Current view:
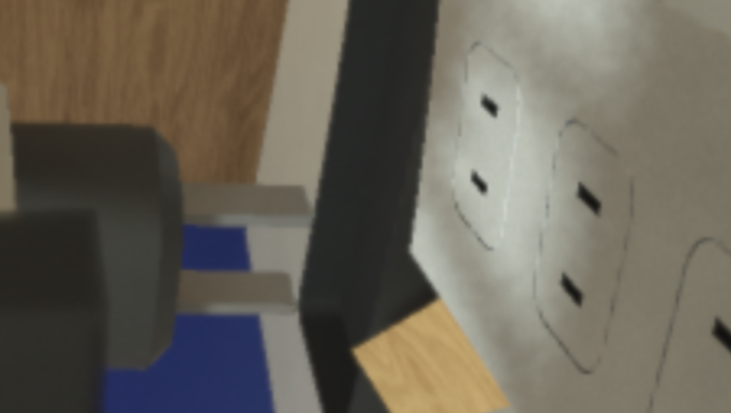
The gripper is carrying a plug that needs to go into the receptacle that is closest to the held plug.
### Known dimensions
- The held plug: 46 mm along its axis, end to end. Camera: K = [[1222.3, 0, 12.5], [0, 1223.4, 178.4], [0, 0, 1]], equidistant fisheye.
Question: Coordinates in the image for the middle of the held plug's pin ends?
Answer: [301, 251]
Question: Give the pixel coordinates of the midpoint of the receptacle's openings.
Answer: [580, 245]
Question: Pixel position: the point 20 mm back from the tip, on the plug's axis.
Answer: [132, 247]
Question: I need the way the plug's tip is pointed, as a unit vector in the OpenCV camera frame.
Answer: [1.00, 0.03, -0.02]
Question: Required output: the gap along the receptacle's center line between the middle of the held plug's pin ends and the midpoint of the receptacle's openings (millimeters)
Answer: 39 mm
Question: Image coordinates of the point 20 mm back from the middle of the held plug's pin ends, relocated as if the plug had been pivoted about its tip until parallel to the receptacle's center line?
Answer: [132, 252]
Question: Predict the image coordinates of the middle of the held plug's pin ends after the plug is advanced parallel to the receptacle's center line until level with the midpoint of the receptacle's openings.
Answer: [594, 245]
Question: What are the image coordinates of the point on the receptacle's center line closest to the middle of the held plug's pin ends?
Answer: [293, 250]
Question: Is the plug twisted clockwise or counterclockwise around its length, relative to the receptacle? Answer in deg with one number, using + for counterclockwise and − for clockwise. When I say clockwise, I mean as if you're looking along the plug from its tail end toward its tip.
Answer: -11
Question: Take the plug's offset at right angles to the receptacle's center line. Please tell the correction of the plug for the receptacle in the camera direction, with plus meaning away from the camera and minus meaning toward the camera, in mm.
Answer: +4 mm
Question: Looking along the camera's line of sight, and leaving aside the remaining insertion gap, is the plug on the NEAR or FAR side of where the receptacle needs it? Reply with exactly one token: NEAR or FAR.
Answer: NEAR
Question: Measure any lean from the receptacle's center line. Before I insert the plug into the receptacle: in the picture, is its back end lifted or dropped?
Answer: Lifted
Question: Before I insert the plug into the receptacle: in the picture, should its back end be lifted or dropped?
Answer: Dropped
